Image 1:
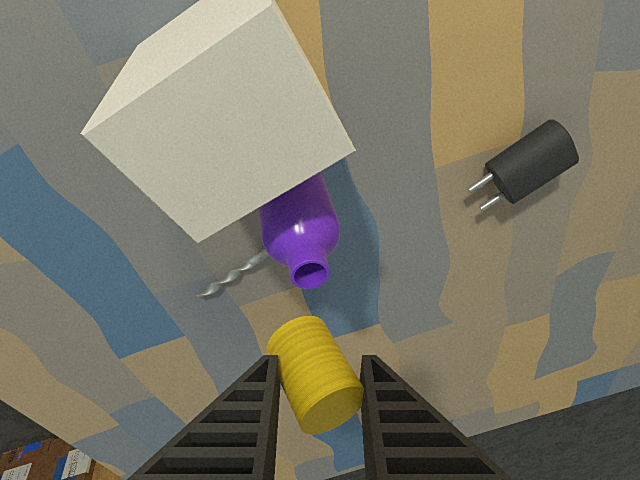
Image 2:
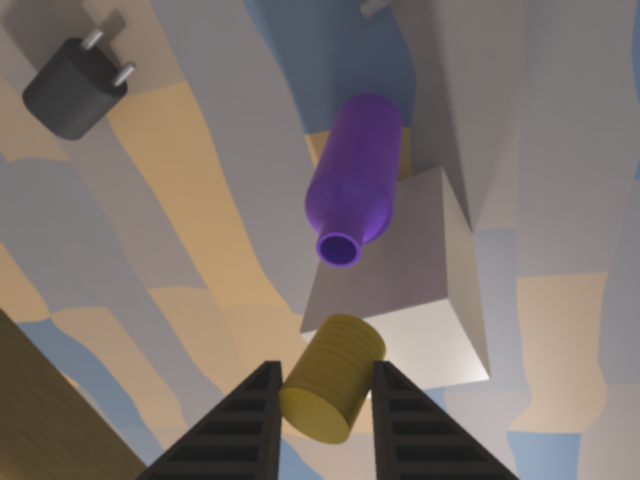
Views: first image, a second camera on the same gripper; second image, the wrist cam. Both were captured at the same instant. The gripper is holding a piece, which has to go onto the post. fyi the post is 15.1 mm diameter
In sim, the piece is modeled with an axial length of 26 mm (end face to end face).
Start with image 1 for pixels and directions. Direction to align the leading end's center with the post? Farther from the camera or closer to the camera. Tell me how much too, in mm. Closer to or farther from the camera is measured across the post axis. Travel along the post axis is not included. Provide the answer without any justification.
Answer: 6 mm farther

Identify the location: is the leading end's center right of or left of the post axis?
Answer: left

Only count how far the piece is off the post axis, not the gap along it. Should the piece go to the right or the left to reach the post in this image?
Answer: The right
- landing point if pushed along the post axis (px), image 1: (285, 268)
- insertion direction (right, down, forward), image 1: [-0.17, -0.62, 0.77]

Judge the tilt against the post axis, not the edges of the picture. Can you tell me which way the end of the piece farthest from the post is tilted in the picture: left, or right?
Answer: Right

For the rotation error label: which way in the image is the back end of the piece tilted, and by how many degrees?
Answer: Right, 15°
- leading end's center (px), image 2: (353, 339)
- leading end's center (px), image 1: (296, 338)
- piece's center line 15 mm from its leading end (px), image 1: (317, 378)
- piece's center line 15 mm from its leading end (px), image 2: (330, 381)
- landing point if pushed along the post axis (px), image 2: (365, 264)
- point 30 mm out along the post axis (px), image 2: (321, 318)
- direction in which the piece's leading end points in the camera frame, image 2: [0.43, -0.54, 0.72]

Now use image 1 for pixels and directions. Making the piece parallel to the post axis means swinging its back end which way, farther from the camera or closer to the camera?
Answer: closer

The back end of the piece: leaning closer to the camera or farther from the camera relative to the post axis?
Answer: farther
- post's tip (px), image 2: (338, 250)
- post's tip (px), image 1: (310, 275)
